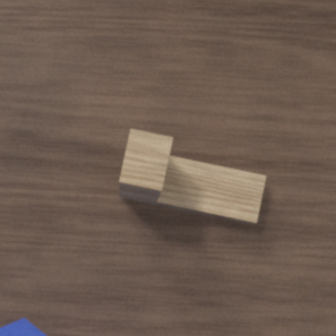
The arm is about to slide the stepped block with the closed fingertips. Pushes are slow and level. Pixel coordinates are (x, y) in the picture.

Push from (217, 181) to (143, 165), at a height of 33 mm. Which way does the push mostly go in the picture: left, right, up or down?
left

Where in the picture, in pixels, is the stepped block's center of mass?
(171, 178)

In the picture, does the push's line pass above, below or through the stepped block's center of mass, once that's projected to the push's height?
Through it

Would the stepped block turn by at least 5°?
No.
